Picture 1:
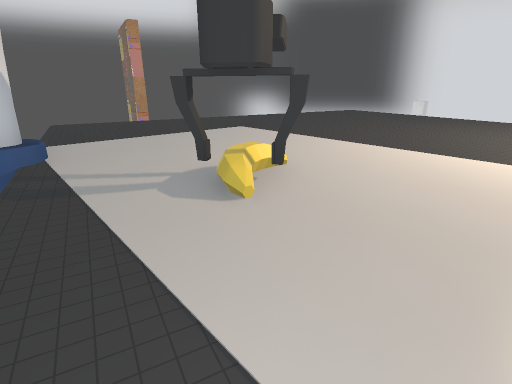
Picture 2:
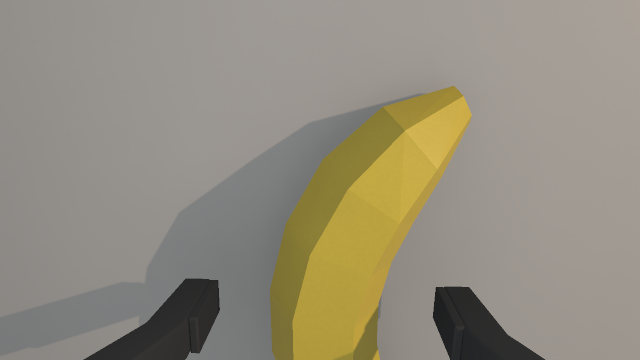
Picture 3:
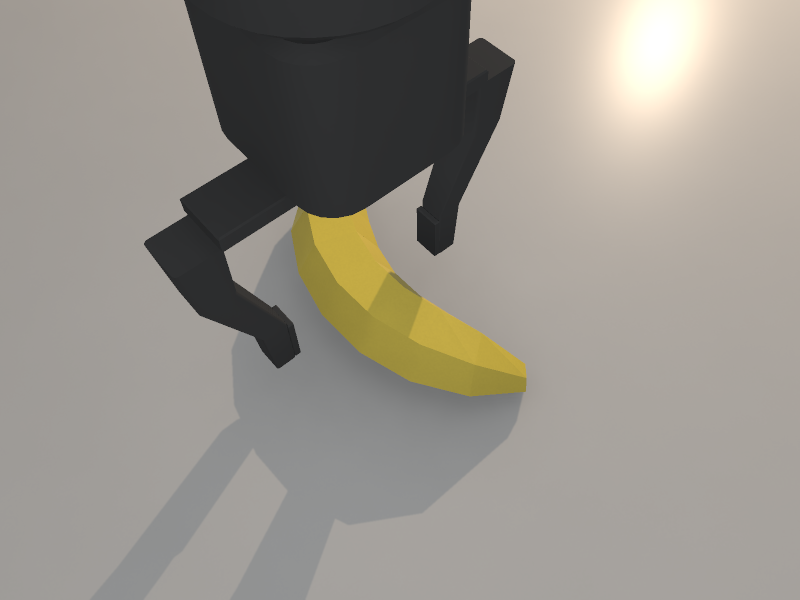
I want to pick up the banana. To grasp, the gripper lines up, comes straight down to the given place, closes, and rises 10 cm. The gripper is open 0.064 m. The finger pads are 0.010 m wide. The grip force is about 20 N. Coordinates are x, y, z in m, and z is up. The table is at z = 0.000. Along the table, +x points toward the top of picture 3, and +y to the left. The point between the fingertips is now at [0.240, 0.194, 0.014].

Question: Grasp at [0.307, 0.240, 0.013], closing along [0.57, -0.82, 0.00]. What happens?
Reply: The fingers miss it, and close on air.
